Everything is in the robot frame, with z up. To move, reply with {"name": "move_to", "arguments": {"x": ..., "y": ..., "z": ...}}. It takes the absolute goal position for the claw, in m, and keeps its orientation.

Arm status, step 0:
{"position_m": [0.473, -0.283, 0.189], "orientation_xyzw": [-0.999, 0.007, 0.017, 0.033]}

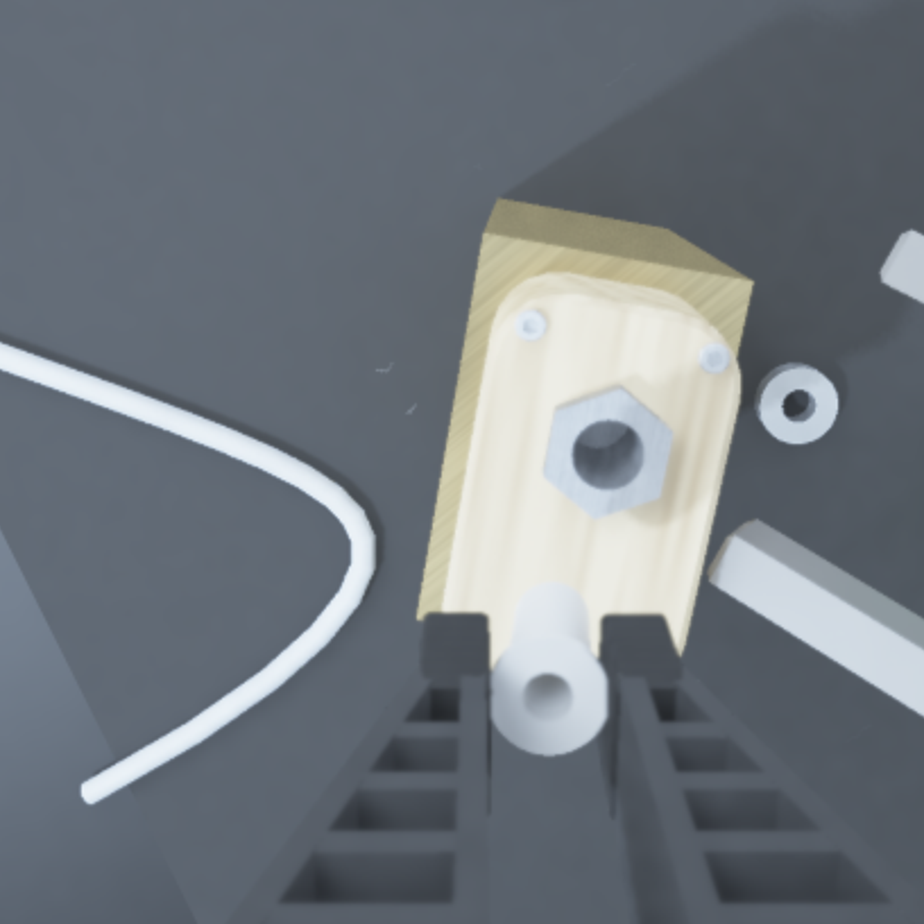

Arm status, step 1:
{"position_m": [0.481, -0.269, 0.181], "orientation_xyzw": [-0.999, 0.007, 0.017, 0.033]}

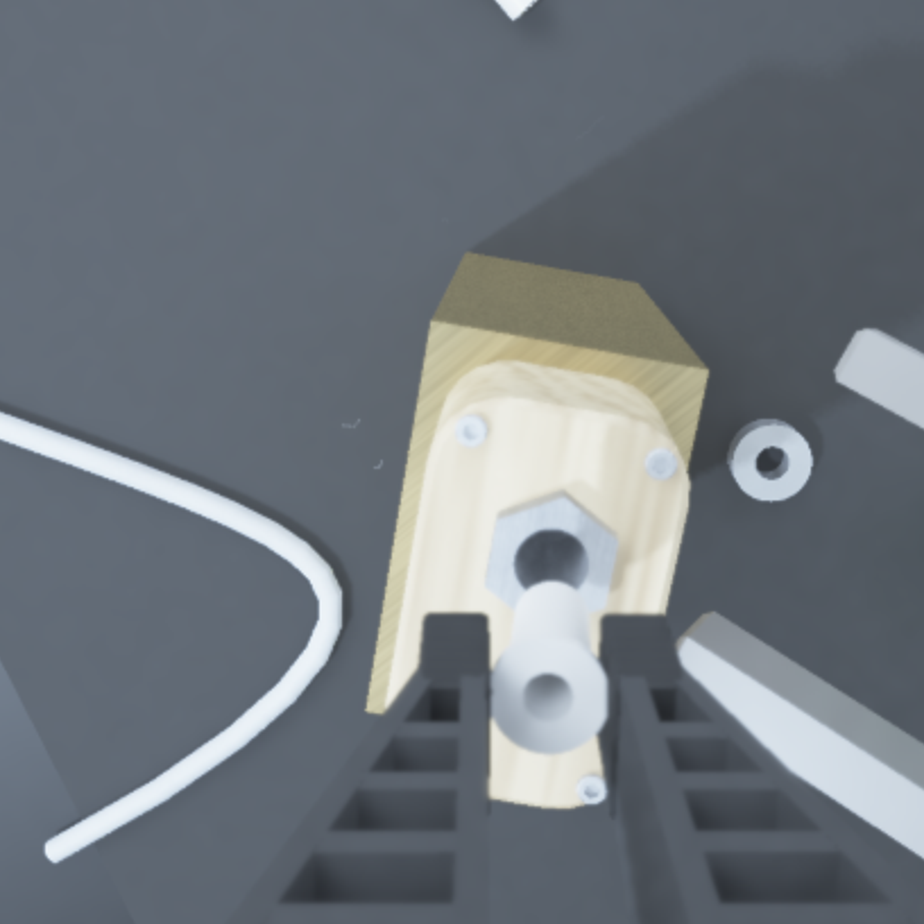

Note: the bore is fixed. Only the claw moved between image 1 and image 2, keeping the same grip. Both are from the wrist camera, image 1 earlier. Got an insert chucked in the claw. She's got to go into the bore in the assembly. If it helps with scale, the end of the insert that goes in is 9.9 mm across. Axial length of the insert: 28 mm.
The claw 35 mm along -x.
{"name": "move_to", "arguments": {"x": 0.446, "y": -0.269, "z": 0.181}}
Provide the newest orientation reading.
[-0.999, 0.007, 0.017, 0.033]
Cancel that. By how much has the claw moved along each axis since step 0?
[0.008, 0.014, -0.008]
